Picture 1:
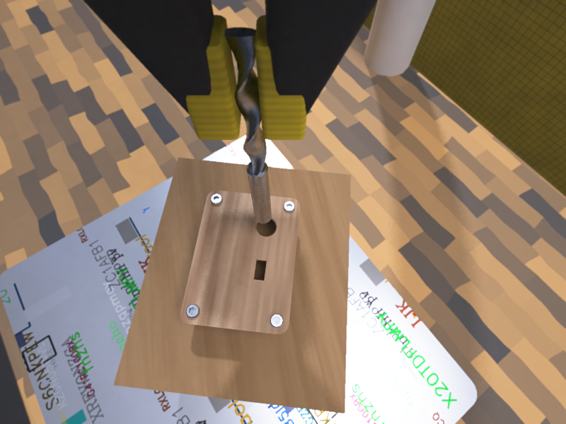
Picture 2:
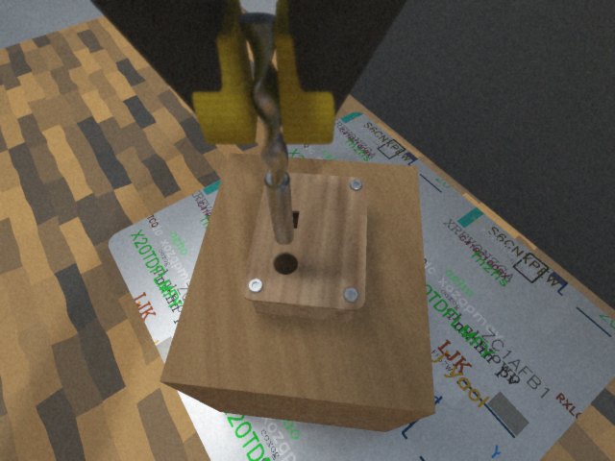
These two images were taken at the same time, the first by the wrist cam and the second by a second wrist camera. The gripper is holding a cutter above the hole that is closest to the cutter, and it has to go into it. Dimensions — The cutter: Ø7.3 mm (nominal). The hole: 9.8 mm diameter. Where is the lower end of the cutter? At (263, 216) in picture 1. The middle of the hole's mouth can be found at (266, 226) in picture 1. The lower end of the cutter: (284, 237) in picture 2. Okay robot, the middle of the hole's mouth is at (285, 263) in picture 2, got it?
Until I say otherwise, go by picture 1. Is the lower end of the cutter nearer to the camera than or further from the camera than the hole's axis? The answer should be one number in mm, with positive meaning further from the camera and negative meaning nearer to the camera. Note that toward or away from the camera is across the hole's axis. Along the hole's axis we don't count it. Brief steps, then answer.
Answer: Picture 1: leading end at (263, 216), hole at (266, 226)
Picture 2: leading end at (284, 237), hole at (285, 263)
Let g be the gap along the axis, d the offset away from picture 1's camera, and s the offset to the right in picture 1
s ≈ -0.7 mm
In picture 1 it looks 4.4 mm out along the axis: 0.34 g + 0.94 d + 0.01 s = 4.4
In picture 2 it looks 9.5 mm out along the axis: 0.46 g - 0.89 d + 0.02 s = 9.5
Solving: g = 17.5 mm, d = -1.6 mm
Answer: -1.6
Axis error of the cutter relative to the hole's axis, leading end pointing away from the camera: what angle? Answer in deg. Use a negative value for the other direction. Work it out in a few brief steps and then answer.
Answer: Leading end at (263, 216)
50 mm back along its center line: (253, 140)
If it were straight, that would be at (255, 152)
The difference has a component of 12.3 px further from the camera
At about 2.88 px/mm, that's 12.3 / 2.88 = 4.3 mm
Its upper end leans asin(4.3 / 50) = 5° that way, so its leading end points nearer to the camera
Answer: -5
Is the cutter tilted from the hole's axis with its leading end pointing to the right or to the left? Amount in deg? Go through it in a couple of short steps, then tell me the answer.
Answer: Leading end at (263, 216)
50 mm back along its center line: (253, 140)
If it were straight, that would be at (255, 152)
The difference has a component of 0.3 px to the left
At about 3.45 px/mm, that's 0.3 / 3.45 = 0.1 mm
Its upper end leans asin(0.1 / 50) = 0° that way
Answer: 0°
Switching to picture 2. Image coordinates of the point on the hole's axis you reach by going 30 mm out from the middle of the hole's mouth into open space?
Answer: (280, 222)
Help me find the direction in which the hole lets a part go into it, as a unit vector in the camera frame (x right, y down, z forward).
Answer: [0.01, 0.54, 0.84]
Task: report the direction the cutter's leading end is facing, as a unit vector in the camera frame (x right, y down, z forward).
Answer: [0.00, 0.46, 0.89]
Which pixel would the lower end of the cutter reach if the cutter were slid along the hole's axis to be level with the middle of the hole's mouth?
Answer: (287, 259)
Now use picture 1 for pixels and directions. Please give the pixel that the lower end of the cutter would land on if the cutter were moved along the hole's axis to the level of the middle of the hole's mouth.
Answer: (265, 229)
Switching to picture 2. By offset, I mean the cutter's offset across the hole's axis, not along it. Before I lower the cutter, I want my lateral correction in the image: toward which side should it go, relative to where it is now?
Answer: The left.
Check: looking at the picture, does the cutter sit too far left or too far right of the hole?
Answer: Too far right
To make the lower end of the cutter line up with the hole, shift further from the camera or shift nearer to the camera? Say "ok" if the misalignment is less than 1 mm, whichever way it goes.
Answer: nearer
